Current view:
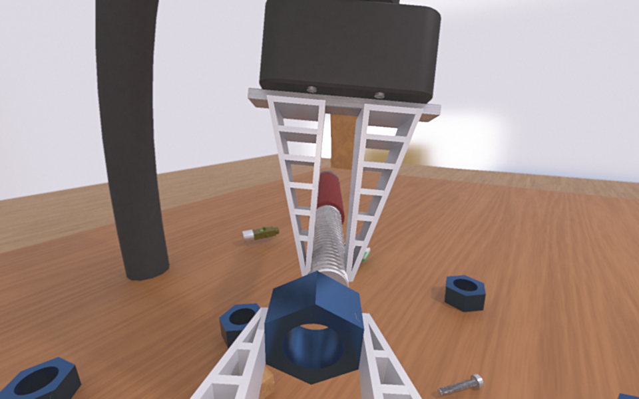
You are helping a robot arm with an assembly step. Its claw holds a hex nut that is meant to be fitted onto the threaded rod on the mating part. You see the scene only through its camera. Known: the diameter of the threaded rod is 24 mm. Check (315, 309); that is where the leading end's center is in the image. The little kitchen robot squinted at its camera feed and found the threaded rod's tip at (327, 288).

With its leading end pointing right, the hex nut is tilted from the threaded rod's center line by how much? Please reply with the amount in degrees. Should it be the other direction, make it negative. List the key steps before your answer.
Leading end at (315, 309)
20 mm back along its center line: (313, 346)
If it were straight, that would be at (313, 344)
The difference has a component of 0.2 px left
At about 2.51 px/mm, that's 0.2 / 2.51 = 0.1 mm
Its rear end leans asin(0.1 / 20) = 0° that way
Final answer: 0

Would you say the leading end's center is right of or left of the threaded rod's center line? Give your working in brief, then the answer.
Leading end at (315, 309), threaded rod at (327, 288)
Gap along the axis ≈ 19.6 mm
Pushed straight on, it lands at (316, 284)
Its miss has a component of 10.7 px left
Scale that way ≈ 1.9 px/mm
Offset = 10.7 / 1.9 = 5.6 mm
Final answer: Left

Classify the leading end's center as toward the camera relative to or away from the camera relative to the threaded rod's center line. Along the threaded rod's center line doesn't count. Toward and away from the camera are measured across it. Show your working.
Leading end at (315, 309), threaded rod at (327, 288)
Gap along the axis ≈ 19.6 mm
Pushed straight on, it lands at (316, 284)
Its miss has a component of 4.3 px toward the camera
Scale that way ≈ 1.61 px/mm
Offset = 4.3 / 1.61 = 2.7 mm
Final answer: Toward

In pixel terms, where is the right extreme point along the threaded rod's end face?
(347, 289)

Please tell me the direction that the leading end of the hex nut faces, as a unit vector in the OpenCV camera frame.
[0.03, -0.39, 0.92]

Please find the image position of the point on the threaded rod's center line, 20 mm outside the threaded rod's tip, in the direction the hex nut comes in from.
(327, 315)

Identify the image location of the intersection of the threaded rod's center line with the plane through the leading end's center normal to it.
(327, 314)

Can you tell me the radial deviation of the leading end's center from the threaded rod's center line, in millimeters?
6.2

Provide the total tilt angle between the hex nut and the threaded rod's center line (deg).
4
